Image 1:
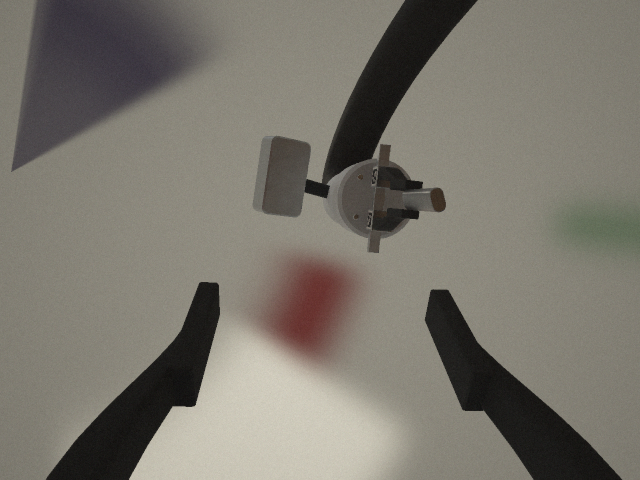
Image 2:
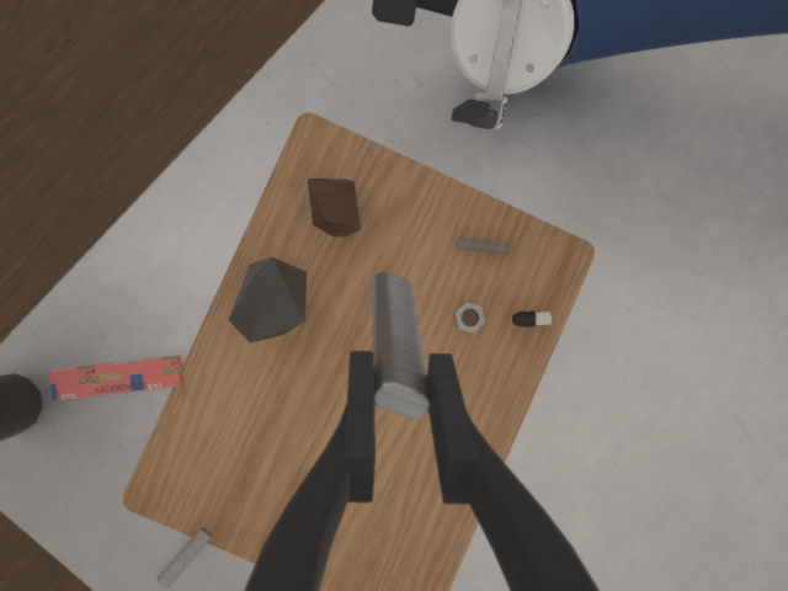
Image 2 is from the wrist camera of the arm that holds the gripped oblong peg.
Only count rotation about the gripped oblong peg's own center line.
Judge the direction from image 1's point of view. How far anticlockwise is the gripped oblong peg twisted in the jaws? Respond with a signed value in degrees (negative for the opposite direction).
21.4
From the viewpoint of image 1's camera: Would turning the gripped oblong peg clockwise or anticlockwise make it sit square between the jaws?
clockwise
